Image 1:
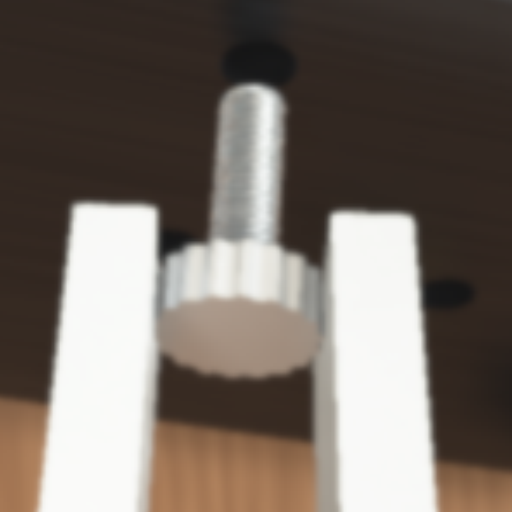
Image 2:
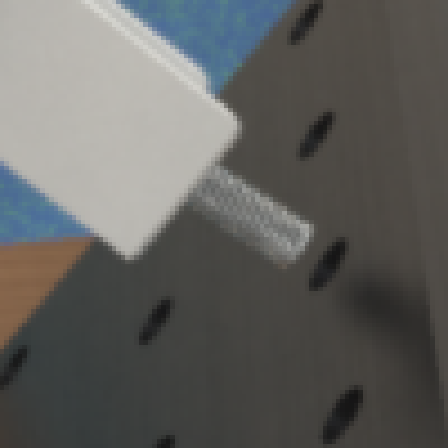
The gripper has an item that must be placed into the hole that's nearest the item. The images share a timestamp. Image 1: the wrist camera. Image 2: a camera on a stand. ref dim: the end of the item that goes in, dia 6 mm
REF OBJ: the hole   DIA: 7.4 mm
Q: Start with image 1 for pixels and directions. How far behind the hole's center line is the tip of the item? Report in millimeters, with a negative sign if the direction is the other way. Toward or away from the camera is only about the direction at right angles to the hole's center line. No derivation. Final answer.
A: 0.3
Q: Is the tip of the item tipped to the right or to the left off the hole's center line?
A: right
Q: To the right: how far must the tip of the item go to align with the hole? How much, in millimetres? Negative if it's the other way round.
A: 0.5
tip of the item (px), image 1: (252, 104)
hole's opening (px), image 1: (258, 66)
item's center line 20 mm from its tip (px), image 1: (240, 292)
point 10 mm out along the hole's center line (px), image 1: (257, 152)
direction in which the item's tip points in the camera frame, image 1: [0.07, -0.82, 0.57]
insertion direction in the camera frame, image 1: [0.02, -0.82, 0.57]
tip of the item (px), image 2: (296, 246)
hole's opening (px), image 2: (328, 265)
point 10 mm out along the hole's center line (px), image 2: (260, 220)
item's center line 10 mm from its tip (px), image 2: (228, 201)
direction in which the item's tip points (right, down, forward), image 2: [0.81, 0.54, 0.24]
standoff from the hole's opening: 4.3 mm
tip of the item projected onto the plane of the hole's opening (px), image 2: (325, 266)
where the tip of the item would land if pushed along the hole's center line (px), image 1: (253, 68)
